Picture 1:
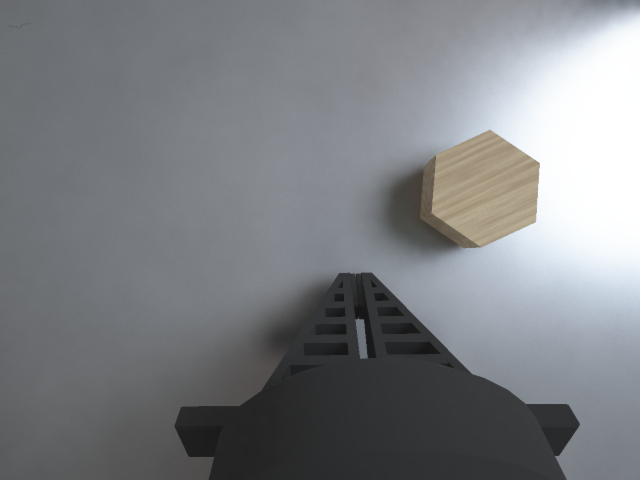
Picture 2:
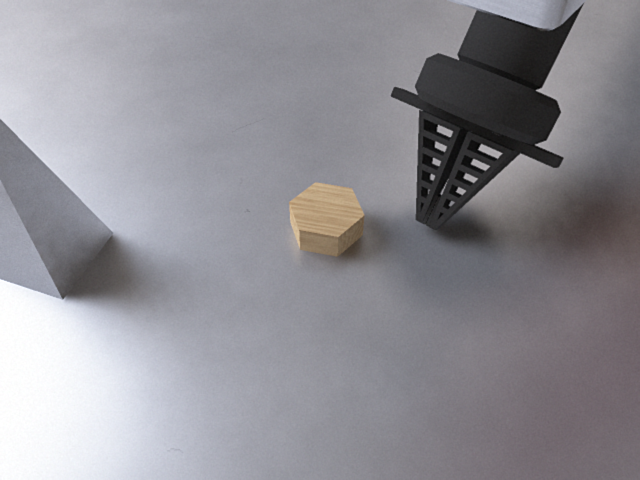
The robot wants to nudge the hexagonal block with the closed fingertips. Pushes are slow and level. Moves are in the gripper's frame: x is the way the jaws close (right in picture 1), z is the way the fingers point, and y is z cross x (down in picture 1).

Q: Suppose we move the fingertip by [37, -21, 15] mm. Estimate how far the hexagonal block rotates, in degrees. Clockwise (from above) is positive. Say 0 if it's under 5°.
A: 0

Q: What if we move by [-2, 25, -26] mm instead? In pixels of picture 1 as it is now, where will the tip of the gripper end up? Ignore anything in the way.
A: [352, 375]
